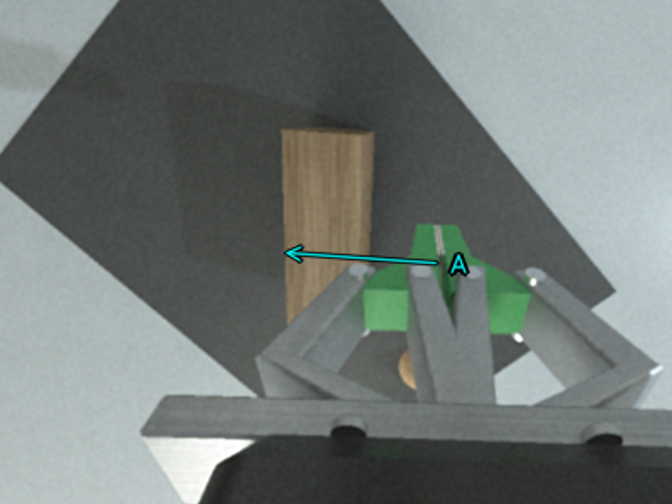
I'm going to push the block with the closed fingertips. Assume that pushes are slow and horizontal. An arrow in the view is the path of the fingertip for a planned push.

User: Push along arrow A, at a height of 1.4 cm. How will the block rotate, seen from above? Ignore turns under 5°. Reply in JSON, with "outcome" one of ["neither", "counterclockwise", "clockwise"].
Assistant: {"outcome": "clockwise"}

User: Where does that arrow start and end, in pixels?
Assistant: From (436, 263) to (287, 252)
